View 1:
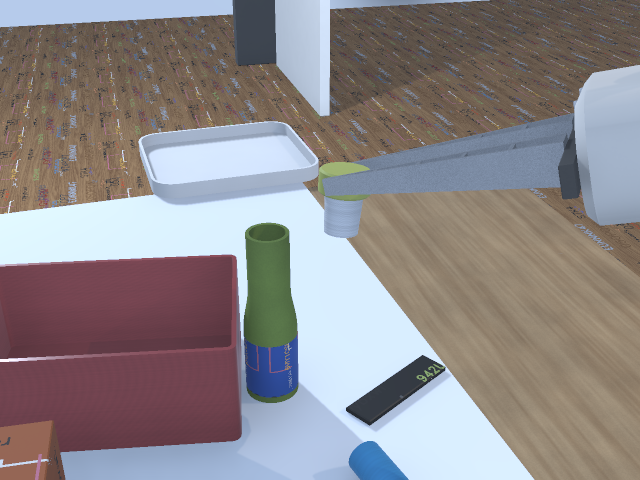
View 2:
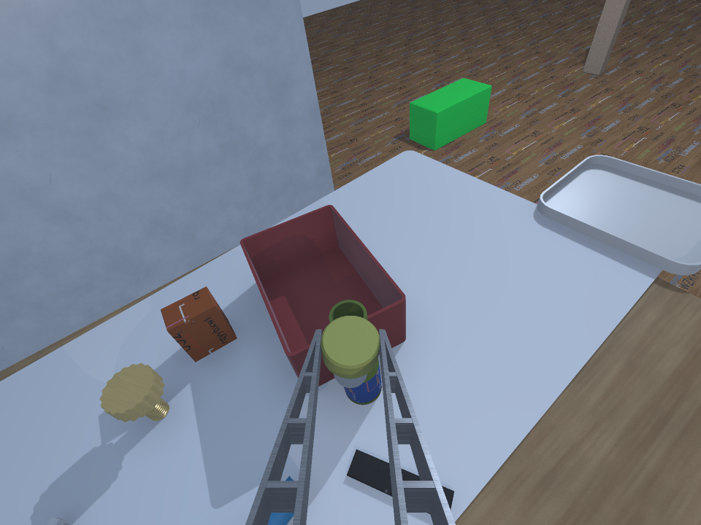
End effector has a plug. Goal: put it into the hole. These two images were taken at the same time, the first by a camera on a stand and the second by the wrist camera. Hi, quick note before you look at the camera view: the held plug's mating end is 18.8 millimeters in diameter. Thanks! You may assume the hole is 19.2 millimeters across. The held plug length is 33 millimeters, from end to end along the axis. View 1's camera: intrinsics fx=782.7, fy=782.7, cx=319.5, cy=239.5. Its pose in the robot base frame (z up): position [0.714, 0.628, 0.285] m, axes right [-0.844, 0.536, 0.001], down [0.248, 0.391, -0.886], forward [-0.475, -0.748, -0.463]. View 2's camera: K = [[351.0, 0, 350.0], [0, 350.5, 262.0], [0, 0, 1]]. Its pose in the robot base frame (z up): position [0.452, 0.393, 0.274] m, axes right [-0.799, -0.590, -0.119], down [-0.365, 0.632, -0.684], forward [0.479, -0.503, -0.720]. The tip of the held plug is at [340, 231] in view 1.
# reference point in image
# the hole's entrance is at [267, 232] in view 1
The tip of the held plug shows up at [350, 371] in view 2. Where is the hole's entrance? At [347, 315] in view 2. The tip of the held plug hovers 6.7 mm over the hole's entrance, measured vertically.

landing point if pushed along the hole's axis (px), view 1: [340, 243]

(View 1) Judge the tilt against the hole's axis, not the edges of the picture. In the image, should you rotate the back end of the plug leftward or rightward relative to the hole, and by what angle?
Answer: Leftward, 4.4°
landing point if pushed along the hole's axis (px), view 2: [352, 377]
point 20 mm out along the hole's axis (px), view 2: [343, 294]
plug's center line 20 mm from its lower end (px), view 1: [344, 193]
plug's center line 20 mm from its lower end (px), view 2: [350, 353]

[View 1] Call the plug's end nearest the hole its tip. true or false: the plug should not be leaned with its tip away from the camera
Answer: false

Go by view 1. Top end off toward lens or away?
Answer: away

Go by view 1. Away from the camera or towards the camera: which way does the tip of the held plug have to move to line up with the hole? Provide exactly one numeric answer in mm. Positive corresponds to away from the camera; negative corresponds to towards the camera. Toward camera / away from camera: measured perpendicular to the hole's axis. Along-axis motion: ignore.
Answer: 12.9

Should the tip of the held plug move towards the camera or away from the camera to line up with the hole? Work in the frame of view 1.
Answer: away

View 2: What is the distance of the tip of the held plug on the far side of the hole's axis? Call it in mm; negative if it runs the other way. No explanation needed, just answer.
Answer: -39.3

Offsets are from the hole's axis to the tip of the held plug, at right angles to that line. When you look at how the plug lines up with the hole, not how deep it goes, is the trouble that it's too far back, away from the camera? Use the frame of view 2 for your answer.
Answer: No
